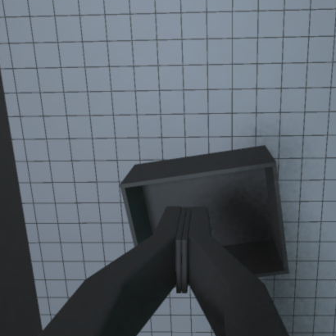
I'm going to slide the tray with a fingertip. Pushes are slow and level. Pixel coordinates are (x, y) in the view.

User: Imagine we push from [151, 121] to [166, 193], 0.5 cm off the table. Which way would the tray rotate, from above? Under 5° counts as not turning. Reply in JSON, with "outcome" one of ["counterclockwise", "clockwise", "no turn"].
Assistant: {"outcome": "counterclockwise"}
